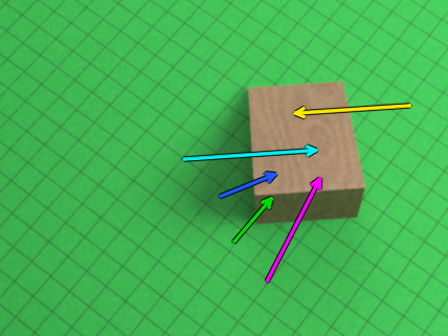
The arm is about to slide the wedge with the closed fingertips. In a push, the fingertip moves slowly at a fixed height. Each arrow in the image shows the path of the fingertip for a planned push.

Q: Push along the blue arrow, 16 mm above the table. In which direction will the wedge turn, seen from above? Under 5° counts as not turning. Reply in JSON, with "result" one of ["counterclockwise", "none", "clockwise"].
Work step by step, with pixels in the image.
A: The push goes from (220, 196) to (274, 174).
In the image, it goes mostly right.
The center of mass is at (303, 161).
The push's line passes through the center of mass.
Pushing right, through the center of mass, slides it with almost no turn.
Answer: {"result": "none"}
